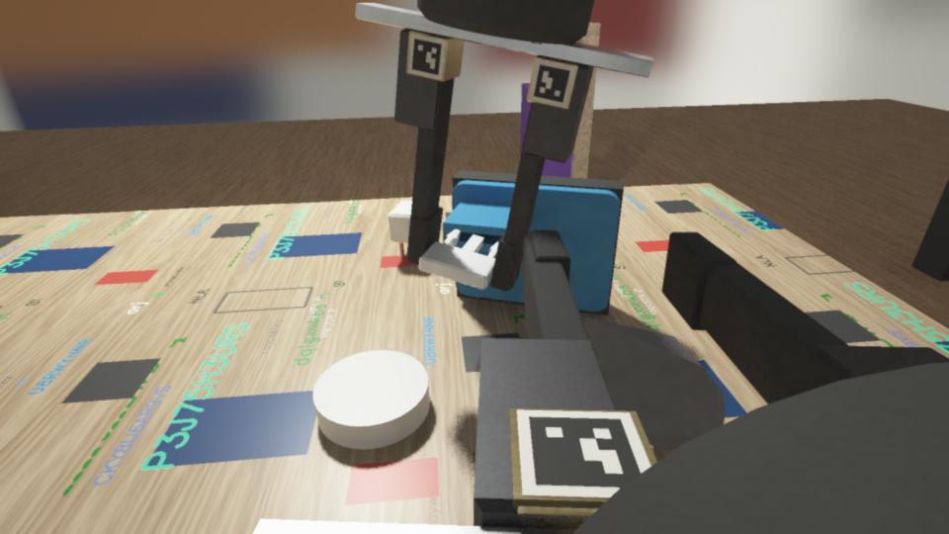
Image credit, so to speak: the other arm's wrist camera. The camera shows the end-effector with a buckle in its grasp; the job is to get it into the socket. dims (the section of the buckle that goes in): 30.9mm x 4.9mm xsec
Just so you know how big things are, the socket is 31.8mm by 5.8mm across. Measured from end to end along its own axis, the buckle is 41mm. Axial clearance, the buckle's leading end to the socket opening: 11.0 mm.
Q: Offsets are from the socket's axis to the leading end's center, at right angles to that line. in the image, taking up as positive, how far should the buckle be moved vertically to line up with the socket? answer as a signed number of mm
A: -4 mm

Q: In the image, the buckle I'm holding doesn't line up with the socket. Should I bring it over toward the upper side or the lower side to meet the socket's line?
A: lower
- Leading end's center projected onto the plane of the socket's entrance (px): (483, 232)
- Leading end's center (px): (478, 239)
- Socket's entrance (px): (477, 238)
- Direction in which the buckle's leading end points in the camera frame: [0.31, -0.44, 0.84]

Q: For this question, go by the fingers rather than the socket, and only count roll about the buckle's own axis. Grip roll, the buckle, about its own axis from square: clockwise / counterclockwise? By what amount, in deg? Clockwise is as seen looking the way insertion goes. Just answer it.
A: 0 deg
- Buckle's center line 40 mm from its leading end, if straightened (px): (456, 273)

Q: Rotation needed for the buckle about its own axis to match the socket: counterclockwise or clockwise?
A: Counterclockwise

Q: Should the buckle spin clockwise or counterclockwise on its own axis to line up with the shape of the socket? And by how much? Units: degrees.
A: Counterclockwise, 10 deg

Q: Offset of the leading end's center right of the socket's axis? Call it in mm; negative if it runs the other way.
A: +4

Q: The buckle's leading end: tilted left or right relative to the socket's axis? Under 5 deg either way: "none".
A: none

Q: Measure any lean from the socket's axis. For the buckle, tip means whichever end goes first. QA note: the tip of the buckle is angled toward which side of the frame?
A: Right
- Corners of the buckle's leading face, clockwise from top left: (455, 229), (503, 242), (501, 250), (453, 237)
